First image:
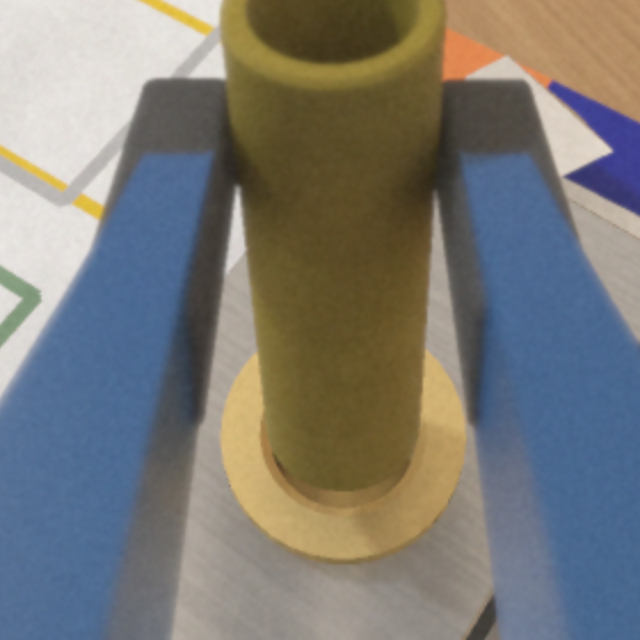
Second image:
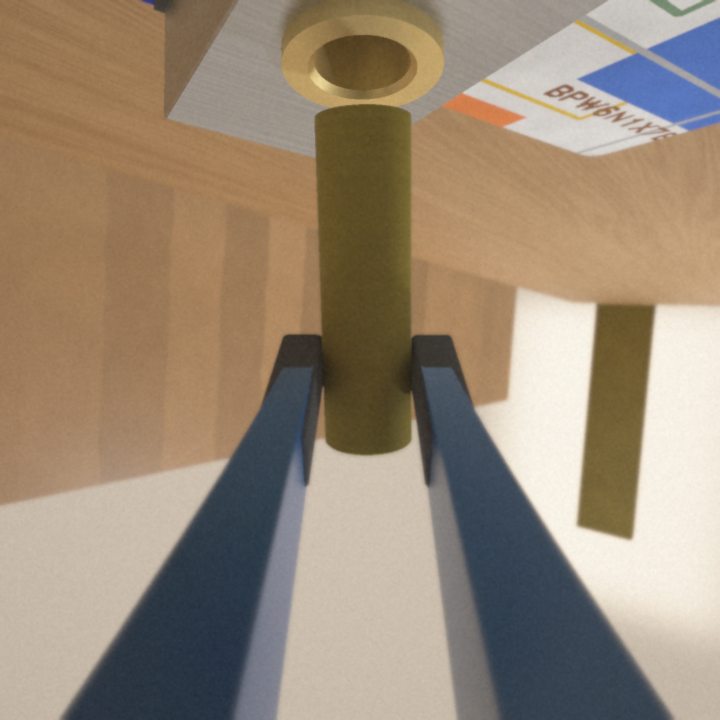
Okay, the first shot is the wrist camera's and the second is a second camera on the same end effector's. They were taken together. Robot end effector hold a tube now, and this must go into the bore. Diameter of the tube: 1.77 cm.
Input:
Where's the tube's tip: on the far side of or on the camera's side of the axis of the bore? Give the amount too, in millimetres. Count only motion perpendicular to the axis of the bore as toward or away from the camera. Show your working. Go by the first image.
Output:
The first image: leading end at (343, 420), bore at (343, 431)
The second image: leading end at (362, 118), bore at (362, 70)
Let g be the gap along the axis, d the offset away from the first image's camera, and s the offset to the right in the first image
s ≈ 0.0 mm
In the first image it looks 1.3 mm out along the axis: 0.29 g + 0.96 d = 1.3
In the second image it looks 7.6 mm out along the axis: 0.86 g + 0.51 d = 7.6
Solving: g = 9.8 mm, d = -1.6 mm
=> Camera's side, 1.6 mm

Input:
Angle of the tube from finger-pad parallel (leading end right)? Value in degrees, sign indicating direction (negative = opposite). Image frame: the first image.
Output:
1

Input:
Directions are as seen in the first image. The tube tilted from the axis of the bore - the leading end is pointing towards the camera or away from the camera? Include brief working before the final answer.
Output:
Leading end at (343, 420)
50 mm back along its center line: (335, 112)
If it were straight, that would be at (343, 225)
The difference has a component of 120.2 px away from the camera
At about 10.71 px/mm, that's 120.2 / 10.71 = 11.2 mm
Its back end leans asin(11.2 / 50) = 13° that way, so its leading end points towards the camera
=> Towards

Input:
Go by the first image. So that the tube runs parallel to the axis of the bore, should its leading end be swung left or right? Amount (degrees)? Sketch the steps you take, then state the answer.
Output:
Leading end at (343, 420)
50 mm back along its center line: (335, 112)
If it were straight, that would be at (343, 225)
The difference has a component of 9.1 px left
At about 12.26 px/mm, that's 9.1 / 12.26 = 0.7 mm
Its back end leans asin(0.7 / 50) = 1° that way, so its leading end points right
=> Left, 1°
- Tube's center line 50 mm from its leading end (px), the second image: (367, 384)
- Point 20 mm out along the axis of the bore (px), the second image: (362, 176)
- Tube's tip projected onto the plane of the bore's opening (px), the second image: (362, 65)
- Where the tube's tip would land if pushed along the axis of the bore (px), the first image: (342, 444)
